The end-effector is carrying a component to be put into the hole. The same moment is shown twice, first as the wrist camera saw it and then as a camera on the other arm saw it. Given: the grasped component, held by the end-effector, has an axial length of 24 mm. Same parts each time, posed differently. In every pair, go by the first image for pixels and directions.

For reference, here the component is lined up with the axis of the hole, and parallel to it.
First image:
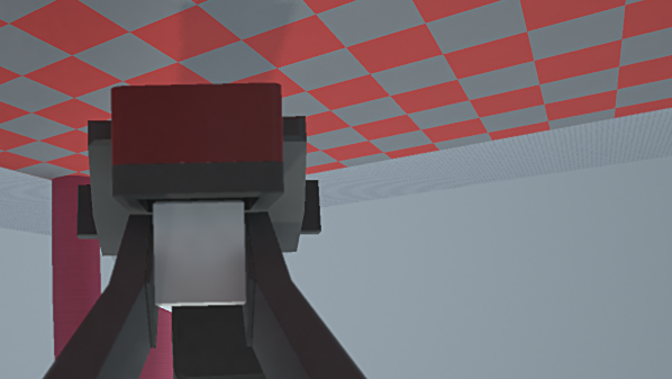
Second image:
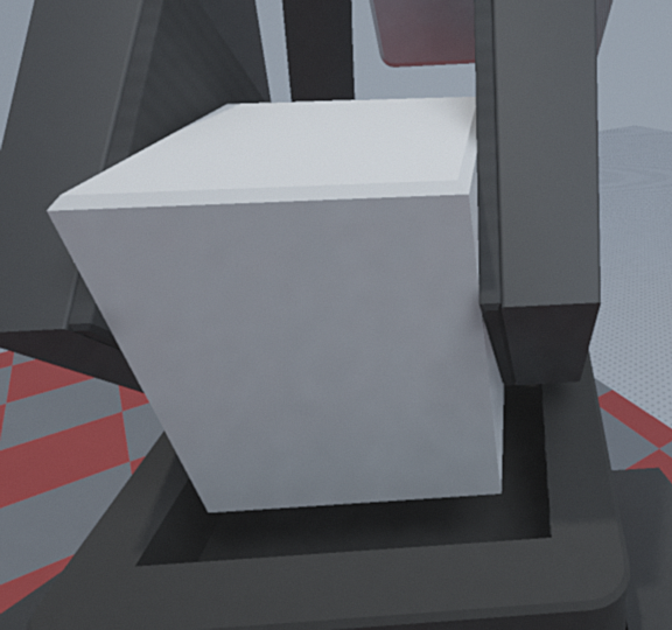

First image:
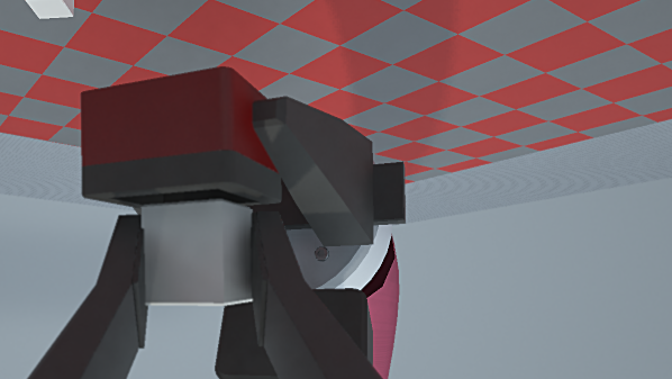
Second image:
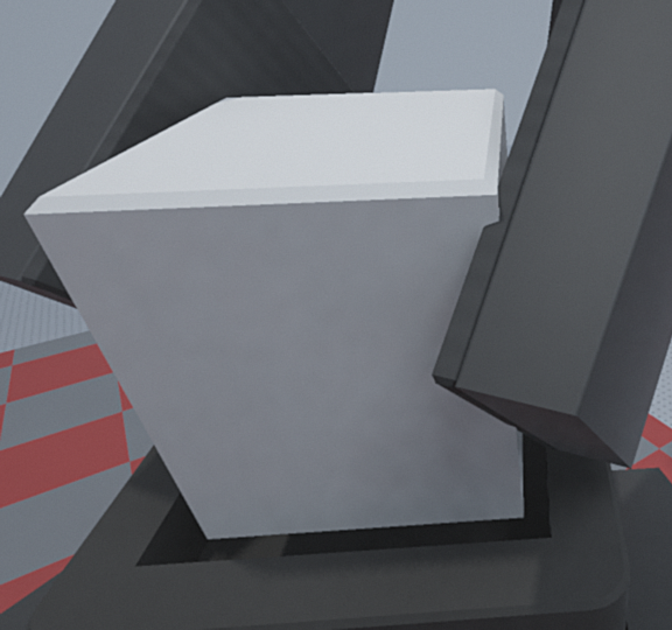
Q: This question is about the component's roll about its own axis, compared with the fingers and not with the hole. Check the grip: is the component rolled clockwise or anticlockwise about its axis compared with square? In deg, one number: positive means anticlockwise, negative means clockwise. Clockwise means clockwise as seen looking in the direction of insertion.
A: +24
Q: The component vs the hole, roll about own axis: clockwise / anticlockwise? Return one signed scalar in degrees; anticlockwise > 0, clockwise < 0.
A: 0
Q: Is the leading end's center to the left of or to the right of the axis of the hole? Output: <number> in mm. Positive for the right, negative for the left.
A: +3
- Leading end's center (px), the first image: (198, 206)
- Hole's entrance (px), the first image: (187, 200)
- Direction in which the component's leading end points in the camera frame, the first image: [-0.02, -1.00, 0.03]

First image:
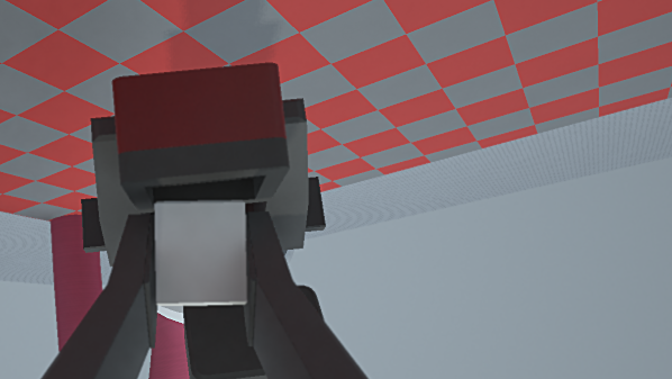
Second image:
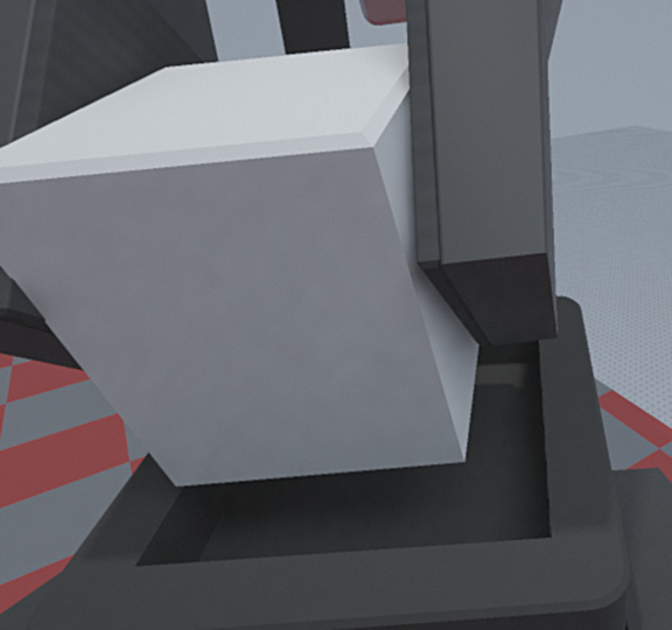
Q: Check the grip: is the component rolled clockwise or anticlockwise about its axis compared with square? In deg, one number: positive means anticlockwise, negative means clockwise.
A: -2
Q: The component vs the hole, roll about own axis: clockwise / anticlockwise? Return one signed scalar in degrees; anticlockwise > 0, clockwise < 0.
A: -2
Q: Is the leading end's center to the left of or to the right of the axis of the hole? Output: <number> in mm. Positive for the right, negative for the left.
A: -2
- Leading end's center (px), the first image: (198, 206)
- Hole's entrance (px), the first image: (205, 193)
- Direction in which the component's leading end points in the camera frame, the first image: [-0.02, -1.00, 0.03]

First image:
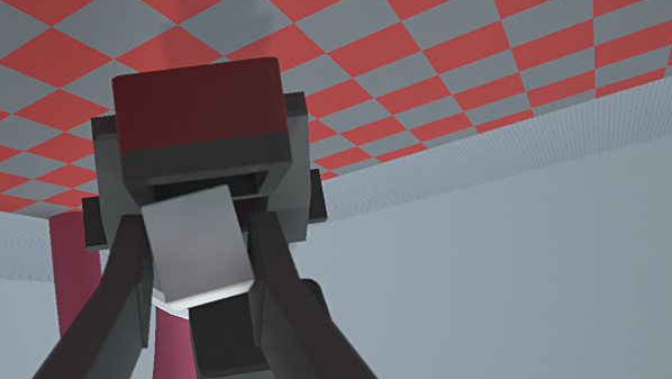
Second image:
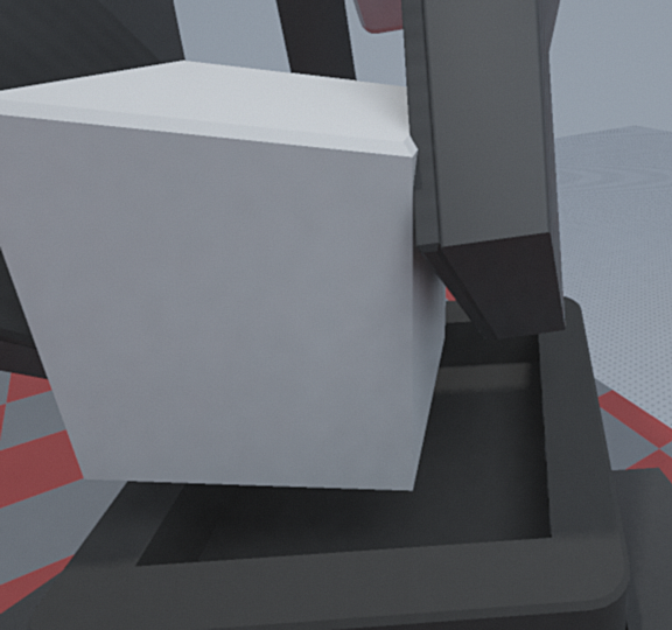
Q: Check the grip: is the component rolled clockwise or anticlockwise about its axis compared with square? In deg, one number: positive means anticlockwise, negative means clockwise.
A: +1
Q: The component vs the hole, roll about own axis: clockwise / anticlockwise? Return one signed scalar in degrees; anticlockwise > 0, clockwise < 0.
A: 0
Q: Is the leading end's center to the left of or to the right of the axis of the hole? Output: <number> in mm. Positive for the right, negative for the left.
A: -6
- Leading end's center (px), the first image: (185, 205)
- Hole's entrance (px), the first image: (207, 190)
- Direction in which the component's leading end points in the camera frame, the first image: [-0.26, -0.95, 0.16]

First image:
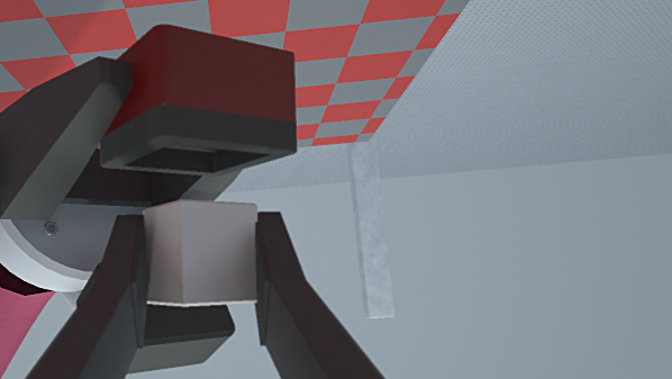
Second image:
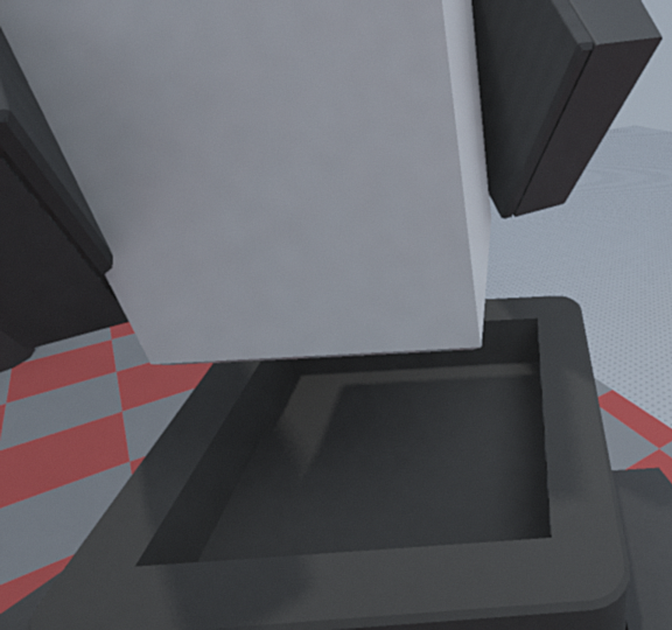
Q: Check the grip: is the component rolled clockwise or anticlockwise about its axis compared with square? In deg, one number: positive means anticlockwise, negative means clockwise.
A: -30
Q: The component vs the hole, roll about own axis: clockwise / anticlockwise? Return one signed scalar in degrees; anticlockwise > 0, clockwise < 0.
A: 0
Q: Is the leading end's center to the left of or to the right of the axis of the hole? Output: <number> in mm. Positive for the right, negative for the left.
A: +1
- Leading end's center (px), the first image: (198, 206)
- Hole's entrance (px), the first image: (194, 160)
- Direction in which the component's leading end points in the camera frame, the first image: [-0.02, -1.00, 0.03]
